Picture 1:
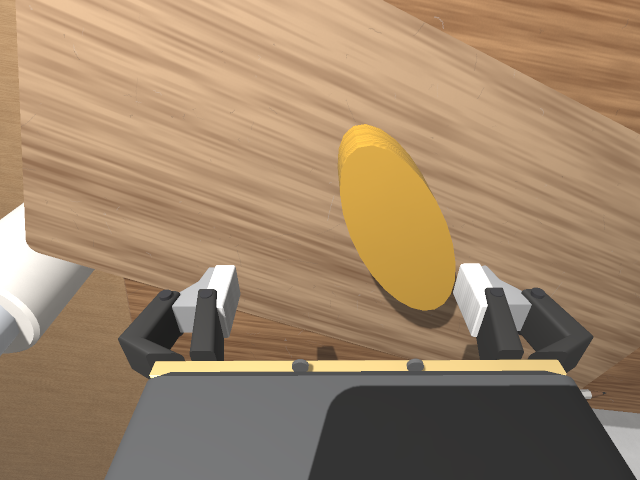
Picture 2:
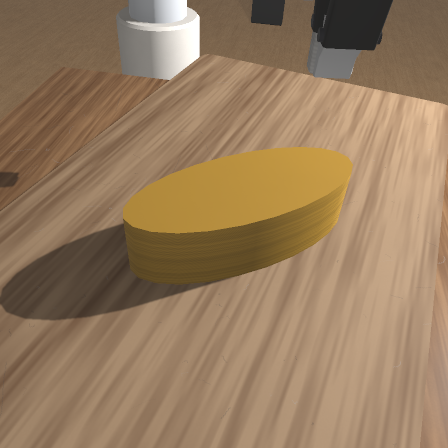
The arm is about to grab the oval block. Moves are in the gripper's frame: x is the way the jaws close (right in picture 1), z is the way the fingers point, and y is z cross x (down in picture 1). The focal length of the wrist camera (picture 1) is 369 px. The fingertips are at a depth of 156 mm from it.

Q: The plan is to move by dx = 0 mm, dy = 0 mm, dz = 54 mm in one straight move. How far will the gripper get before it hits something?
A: All the way

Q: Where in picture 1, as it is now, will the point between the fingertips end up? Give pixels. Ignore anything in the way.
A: (341, 214)

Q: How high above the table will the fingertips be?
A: 49 mm

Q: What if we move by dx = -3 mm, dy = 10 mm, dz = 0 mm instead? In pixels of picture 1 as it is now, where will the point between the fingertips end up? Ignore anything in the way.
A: (338, 297)

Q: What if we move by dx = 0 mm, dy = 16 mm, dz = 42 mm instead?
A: (341, 250)

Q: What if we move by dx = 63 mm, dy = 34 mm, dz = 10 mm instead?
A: (471, 318)

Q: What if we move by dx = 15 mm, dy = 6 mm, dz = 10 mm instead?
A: (378, 273)

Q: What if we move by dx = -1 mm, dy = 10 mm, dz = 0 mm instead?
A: (345, 296)

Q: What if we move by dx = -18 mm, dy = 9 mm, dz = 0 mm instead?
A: (304, 296)

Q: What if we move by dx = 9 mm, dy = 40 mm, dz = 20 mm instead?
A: (359, 313)

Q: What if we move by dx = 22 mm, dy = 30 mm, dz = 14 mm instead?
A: (387, 306)
